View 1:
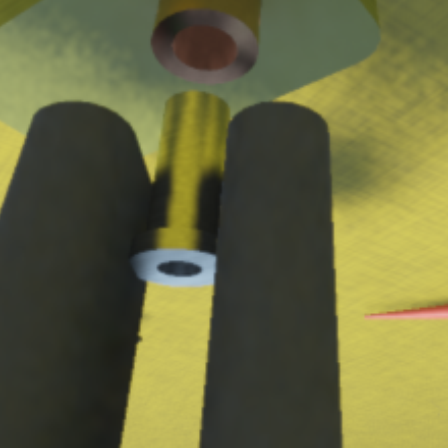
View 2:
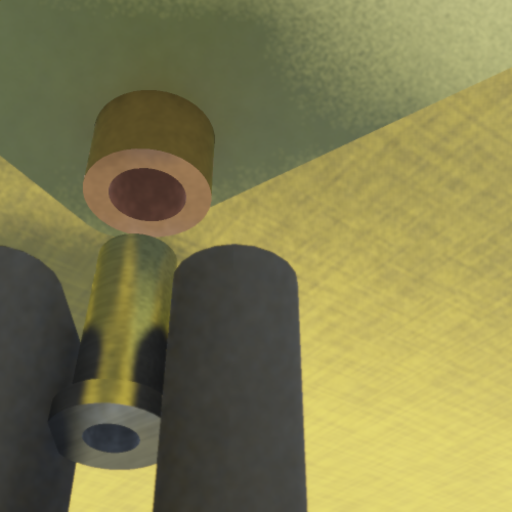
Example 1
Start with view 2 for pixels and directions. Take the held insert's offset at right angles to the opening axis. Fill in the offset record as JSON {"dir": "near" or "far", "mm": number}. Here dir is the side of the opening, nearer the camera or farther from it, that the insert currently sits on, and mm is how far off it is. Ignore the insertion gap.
{"dir": "near", "mm": 0.6}
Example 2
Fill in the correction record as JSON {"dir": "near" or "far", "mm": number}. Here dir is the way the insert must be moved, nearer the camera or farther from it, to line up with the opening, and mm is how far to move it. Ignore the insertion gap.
{"dir": "far", "mm": 0.6}
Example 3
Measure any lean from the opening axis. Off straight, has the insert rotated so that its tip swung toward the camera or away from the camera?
Away from the camera
